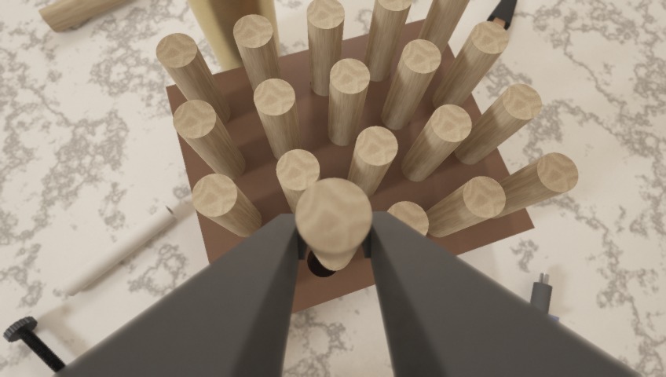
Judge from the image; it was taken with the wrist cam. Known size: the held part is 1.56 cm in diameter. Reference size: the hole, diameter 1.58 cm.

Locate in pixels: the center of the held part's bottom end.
(334, 253)
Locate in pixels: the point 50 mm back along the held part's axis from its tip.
(334, 241)
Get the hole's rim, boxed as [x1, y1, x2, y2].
[307, 244, 339, 277]
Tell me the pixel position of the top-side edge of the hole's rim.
(323, 244)
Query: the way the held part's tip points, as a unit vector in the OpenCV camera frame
[-0.01, 0.25, 0.97]
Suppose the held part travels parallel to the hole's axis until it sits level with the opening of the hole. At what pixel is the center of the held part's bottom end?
(334, 254)
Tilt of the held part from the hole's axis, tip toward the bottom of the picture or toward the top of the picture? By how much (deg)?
0°
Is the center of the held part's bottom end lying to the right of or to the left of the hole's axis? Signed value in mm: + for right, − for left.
5.2
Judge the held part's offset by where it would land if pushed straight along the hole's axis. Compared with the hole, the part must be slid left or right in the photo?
Left
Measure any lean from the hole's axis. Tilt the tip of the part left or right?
Left
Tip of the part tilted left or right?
Right
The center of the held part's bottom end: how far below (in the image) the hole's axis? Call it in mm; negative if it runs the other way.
-2.9
